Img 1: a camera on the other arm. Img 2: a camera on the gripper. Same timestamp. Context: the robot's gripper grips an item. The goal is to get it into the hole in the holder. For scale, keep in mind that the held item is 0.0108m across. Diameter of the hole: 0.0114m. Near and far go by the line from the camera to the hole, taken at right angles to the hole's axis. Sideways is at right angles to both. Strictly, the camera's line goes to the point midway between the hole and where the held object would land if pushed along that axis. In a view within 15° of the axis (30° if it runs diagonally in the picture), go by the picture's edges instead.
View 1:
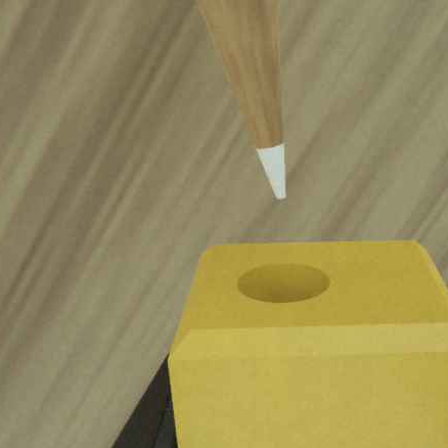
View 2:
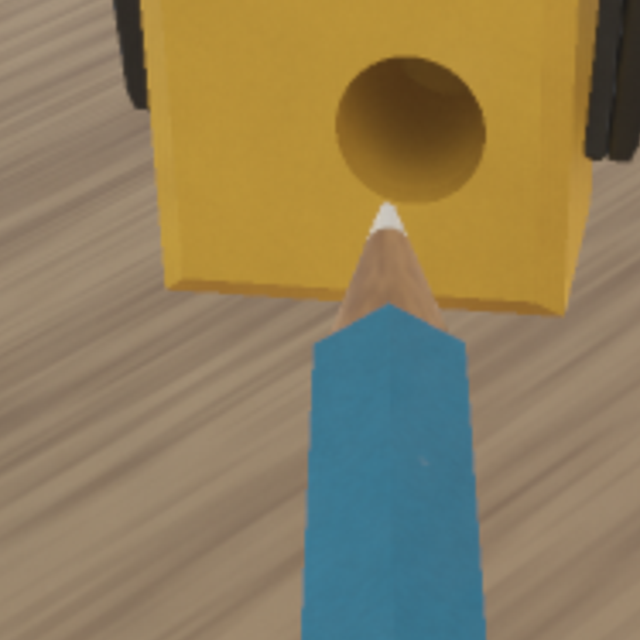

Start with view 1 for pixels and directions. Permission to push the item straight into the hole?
No. Swing the item's tail end 10 degrees right, pivoting on its leading end. Move the item 2 mm toward the camera. Then slide it straight in.
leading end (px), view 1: (281, 197)
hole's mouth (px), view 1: (283, 281)
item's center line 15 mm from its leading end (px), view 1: (252, 65)
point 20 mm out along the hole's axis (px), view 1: (278, 114)
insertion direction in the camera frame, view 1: [0.00, 0.91, 0.41]
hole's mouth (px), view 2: (410, 131)
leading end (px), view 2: (387, 210)
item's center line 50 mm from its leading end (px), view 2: (393, 608)
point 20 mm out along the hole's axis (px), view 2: (362, 248)
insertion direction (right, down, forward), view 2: [0.16, -0.64, 0.75]
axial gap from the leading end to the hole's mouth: 10 mm
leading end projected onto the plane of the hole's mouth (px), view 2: (410, 154)
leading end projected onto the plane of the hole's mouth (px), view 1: (283, 276)
